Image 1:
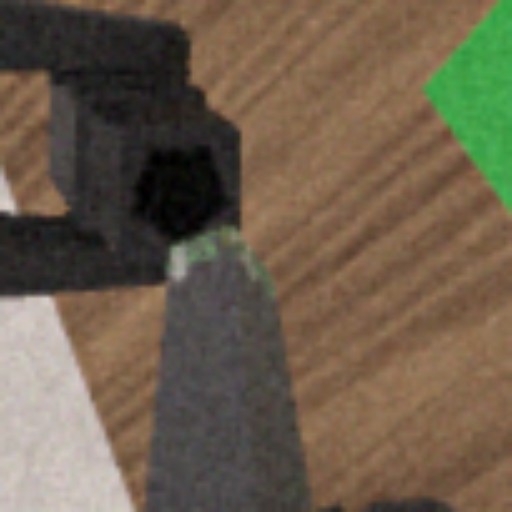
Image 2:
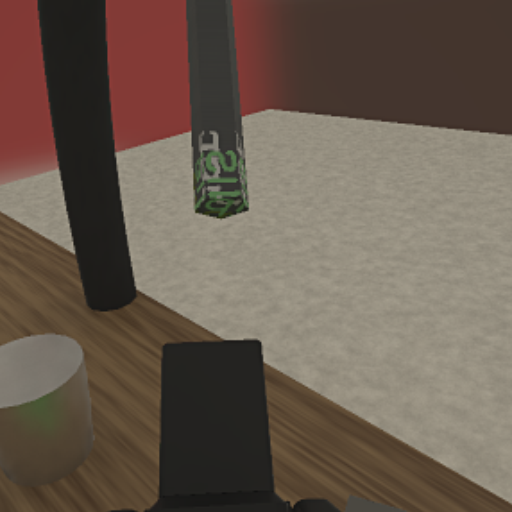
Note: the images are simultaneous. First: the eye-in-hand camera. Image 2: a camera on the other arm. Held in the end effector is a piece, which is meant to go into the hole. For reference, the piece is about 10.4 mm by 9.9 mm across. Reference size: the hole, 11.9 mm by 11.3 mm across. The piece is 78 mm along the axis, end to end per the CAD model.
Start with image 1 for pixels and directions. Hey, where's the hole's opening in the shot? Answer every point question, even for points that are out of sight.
[179, 191]
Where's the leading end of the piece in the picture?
[217, 279]
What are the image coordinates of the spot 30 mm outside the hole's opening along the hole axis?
[245, 252]
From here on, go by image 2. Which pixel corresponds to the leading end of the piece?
[222, 207]
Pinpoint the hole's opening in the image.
[212, 358]
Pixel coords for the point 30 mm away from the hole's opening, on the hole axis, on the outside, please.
[207, 210]
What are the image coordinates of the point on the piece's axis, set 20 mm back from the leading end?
[216, 116]
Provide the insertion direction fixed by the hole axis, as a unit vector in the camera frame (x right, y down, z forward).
[0.06, 0.82, -0.56]
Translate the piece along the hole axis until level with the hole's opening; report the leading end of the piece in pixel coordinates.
[230, 351]
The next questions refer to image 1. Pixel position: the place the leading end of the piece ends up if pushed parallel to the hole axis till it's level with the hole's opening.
[159, 217]
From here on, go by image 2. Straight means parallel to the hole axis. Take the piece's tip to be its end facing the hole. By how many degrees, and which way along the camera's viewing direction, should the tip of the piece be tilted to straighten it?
13.2° toward the camera
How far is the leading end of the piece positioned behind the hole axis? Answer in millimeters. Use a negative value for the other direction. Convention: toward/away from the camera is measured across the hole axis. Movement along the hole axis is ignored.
-2
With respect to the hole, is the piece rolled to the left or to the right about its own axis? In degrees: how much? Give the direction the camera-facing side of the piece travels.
19.1 degrees right
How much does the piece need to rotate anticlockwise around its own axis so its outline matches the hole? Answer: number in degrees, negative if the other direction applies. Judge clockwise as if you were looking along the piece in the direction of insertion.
-19.1
